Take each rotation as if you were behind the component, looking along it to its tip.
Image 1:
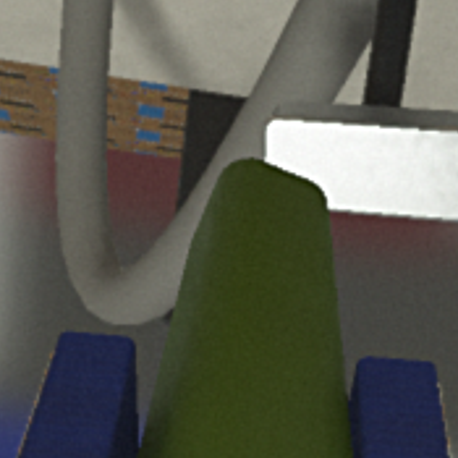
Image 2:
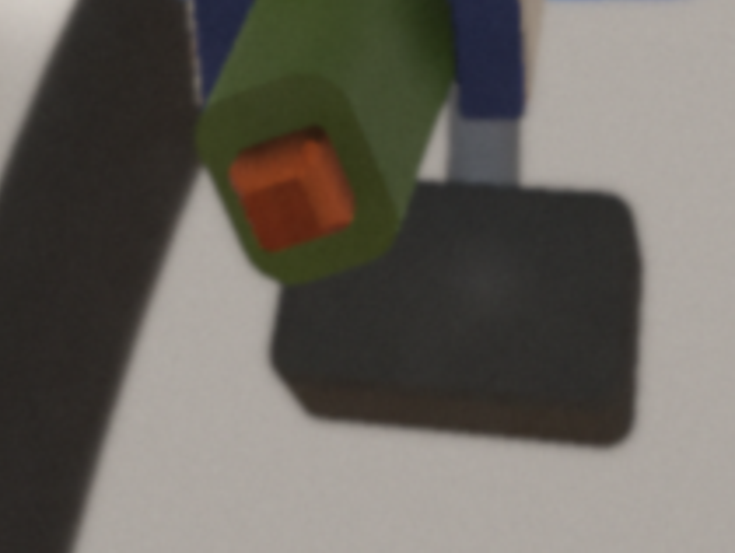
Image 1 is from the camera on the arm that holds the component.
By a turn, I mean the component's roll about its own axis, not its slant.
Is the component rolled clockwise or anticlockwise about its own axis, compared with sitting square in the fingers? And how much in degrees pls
19° clockwise
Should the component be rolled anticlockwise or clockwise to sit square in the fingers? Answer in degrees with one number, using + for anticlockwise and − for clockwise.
19
